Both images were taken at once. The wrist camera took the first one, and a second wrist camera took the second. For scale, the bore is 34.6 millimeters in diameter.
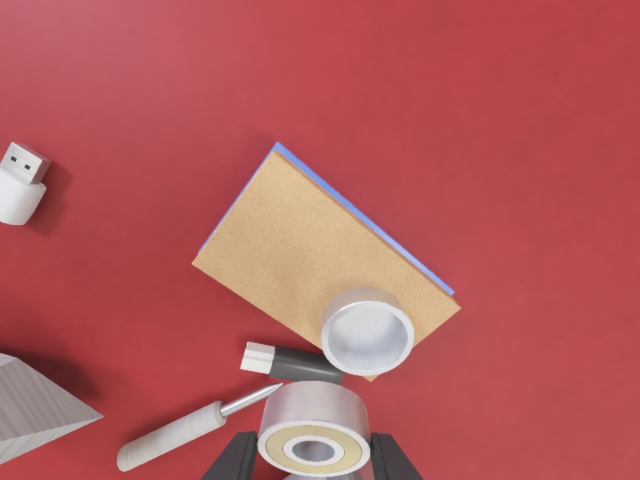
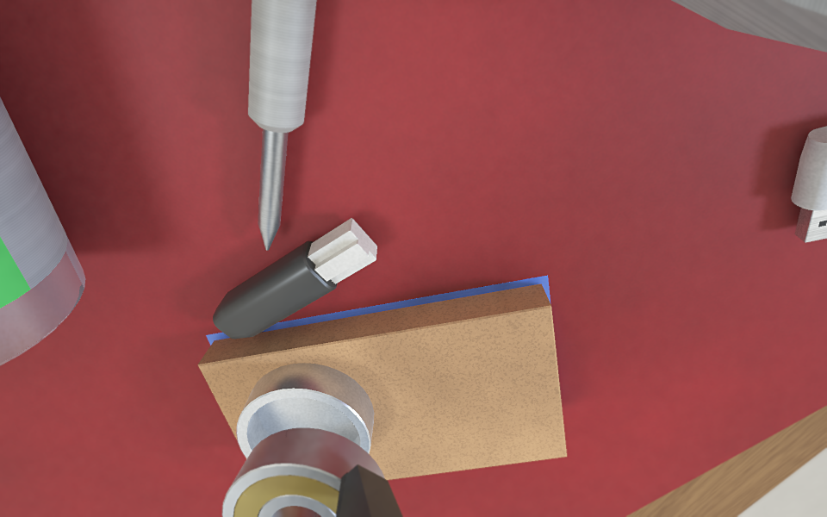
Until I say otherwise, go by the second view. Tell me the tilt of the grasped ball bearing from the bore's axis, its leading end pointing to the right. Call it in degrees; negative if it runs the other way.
6

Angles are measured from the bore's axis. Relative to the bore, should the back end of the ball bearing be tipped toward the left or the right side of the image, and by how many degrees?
Toward the right side, 6 degrees

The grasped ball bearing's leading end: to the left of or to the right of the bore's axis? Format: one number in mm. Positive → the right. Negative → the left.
6.2

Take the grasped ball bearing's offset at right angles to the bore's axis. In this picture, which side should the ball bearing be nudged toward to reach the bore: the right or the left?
It should be nudged toward the left.

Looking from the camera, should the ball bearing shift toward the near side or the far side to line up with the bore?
Far side

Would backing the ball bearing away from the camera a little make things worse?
No

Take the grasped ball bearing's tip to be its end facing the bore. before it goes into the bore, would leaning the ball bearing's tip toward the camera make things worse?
no
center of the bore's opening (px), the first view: [367, 341]
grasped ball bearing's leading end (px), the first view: [315, 412]
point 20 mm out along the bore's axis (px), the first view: [376, 380]
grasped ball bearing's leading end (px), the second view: [315, 488]
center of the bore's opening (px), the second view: [303, 441]
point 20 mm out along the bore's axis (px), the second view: [285, 500]
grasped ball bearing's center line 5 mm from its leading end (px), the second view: [308, 506]
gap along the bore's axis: 30.6 mm
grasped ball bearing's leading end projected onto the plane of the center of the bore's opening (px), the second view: [337, 395]
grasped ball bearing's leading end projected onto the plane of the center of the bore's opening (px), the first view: [317, 344]
